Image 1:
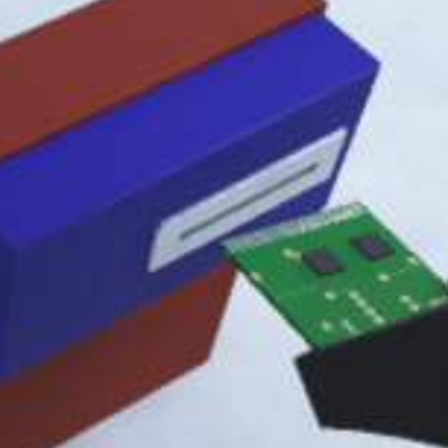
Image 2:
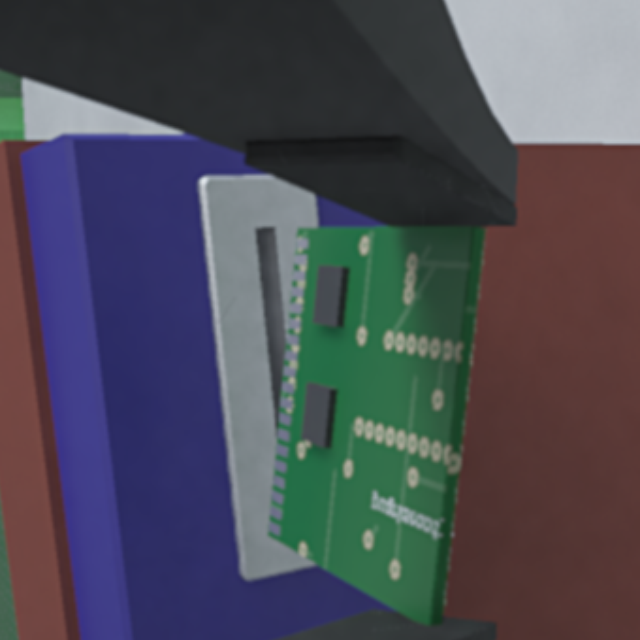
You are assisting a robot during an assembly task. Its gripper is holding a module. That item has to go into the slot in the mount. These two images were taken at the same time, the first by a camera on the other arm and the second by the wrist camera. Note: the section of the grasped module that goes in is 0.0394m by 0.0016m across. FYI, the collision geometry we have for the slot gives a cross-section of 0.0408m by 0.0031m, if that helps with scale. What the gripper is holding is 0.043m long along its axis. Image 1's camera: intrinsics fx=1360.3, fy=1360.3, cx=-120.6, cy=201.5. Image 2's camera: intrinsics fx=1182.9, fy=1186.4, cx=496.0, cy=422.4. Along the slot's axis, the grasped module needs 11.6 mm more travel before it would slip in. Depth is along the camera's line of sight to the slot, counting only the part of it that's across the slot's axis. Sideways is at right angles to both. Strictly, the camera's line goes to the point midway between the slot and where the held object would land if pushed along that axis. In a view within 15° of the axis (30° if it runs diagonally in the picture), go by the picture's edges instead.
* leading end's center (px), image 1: [289, 222]
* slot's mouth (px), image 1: [249, 201]
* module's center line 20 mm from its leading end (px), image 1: [350, 284]
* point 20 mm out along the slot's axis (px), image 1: [311, 261]
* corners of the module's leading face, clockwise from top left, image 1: [219, 241], [357, 199], [354, 205], [217, 246]
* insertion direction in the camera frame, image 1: [-0.52, -0.66, 0.55]
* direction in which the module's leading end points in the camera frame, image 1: [-0.45, -0.63, 0.63]
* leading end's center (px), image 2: [287, 383]
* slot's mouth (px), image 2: [280, 376]
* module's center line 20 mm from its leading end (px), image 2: [355, 402]
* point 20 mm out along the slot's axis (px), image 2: [352, 379]
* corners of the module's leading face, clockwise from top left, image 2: [296, 228], [308, 230], [278, 534], [267, 534]
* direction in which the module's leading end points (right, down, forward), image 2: [-0.53, -0.13, 0.84]
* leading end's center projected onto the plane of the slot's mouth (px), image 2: [248, 381]
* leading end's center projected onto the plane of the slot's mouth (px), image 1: [253, 187]

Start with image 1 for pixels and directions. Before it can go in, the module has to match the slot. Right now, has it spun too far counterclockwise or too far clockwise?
clockwise

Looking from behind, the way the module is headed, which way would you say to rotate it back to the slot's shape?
Counterclockwise.

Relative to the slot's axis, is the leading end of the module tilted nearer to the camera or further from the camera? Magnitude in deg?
6 degrees further

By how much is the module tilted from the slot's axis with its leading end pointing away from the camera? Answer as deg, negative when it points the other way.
6

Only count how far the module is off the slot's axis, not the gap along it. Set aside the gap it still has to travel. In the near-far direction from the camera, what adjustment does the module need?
Move it farther from the camera.

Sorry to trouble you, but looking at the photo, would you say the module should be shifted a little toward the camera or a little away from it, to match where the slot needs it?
away
